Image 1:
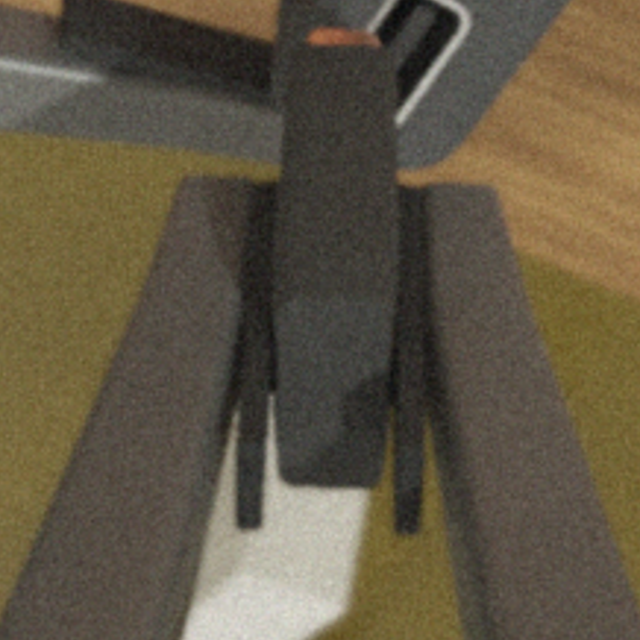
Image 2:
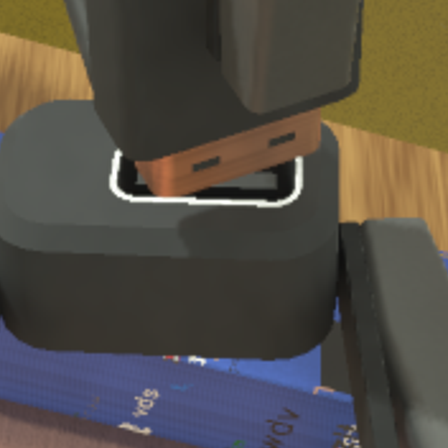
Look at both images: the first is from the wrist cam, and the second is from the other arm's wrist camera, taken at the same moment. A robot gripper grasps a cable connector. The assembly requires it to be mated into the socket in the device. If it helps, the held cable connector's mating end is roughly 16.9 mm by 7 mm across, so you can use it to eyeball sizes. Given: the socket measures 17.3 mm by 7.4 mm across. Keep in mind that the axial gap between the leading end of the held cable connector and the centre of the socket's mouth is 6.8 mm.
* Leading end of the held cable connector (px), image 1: (341,102)
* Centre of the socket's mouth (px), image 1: (393,63)
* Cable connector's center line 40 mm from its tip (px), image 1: (332,396)
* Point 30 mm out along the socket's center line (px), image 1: (395,259)
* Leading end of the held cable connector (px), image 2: (228,153)
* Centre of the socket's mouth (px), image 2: (206,172)
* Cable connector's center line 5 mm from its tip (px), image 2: (227,112)
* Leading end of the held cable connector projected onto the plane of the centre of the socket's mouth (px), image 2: (228,206)
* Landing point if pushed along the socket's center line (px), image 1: (342,62)
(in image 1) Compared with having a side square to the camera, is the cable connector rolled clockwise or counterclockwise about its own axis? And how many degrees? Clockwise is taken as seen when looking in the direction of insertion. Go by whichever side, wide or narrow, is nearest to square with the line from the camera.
0.0°
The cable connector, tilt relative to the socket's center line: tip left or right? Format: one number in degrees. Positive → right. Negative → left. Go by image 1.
0.0
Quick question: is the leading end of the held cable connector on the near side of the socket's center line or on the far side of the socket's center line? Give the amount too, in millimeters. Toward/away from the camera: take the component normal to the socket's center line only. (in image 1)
Near side, 0.1 mm
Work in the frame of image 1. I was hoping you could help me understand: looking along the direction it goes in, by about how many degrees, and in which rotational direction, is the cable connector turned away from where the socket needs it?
28.2° counterclockwise
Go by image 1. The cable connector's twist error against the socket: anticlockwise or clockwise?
The twist error is anticlockwise.
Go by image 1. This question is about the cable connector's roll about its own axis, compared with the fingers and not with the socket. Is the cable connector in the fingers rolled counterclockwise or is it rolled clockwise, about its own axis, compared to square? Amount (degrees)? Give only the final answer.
0.0°
